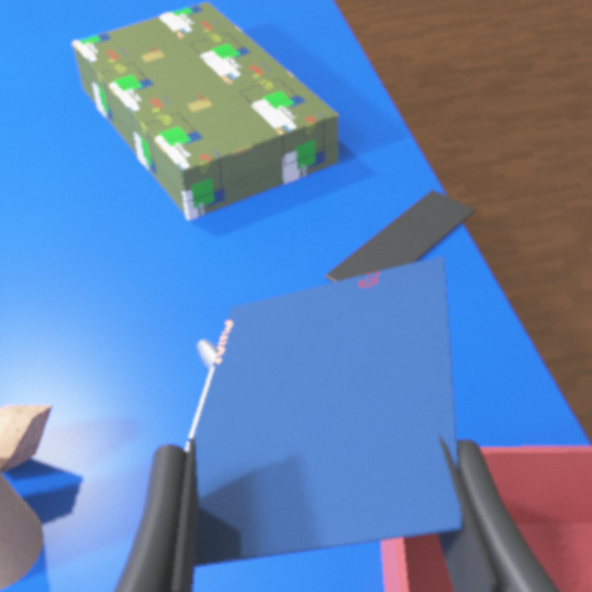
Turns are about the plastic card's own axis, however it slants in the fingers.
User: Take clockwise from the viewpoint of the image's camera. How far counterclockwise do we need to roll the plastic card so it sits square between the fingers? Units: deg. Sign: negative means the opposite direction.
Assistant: -20
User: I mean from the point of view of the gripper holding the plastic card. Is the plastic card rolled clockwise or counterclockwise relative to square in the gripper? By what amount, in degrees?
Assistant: counterclockwise, 20 degrees
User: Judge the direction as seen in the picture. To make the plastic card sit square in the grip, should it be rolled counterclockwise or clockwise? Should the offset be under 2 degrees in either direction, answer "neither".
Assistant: clockwise
